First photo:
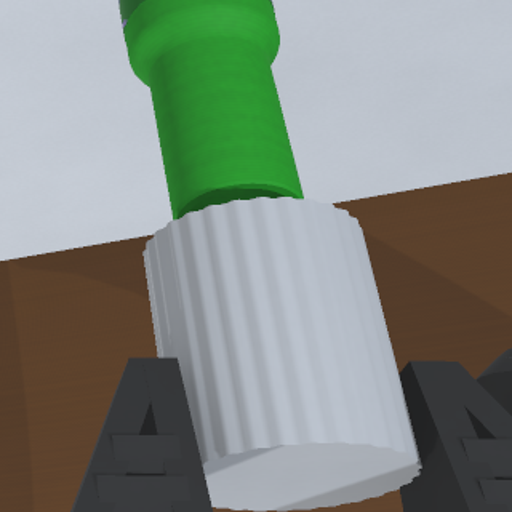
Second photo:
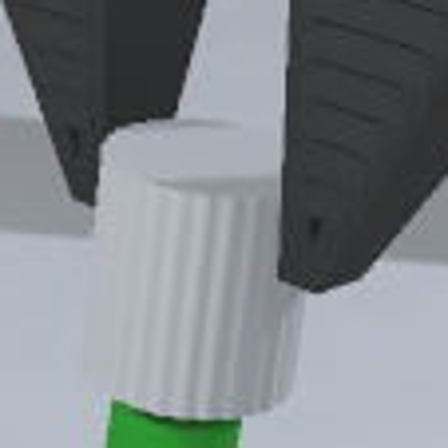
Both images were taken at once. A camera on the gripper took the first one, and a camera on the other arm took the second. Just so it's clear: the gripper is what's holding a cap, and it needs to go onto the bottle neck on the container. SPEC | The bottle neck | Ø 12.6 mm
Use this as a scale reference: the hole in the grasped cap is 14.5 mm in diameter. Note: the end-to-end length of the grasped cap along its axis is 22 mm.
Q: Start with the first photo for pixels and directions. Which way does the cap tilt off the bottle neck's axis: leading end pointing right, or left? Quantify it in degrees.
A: right, 1°
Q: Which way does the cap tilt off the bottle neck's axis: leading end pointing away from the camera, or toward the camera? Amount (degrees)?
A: toward, 4°
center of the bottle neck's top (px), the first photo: [239, 216]
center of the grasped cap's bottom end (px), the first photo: [250, 245]
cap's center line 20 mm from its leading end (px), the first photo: [292, 459]
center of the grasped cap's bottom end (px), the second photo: [187, 371]
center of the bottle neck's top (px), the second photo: [178, 401]
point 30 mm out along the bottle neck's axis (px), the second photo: [224, 99]
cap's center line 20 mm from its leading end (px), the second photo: [211, 174]
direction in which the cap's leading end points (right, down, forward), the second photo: [-0.09, 0.92, 0.39]
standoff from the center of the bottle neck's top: 3.3 mm
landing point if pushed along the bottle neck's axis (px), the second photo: [182, 402]
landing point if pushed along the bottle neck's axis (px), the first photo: [244, 215]
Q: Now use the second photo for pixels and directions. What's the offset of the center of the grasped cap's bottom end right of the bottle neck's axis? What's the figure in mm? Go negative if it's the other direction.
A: 0.4
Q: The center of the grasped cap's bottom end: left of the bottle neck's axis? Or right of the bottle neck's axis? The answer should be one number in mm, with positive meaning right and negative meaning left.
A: 0.4
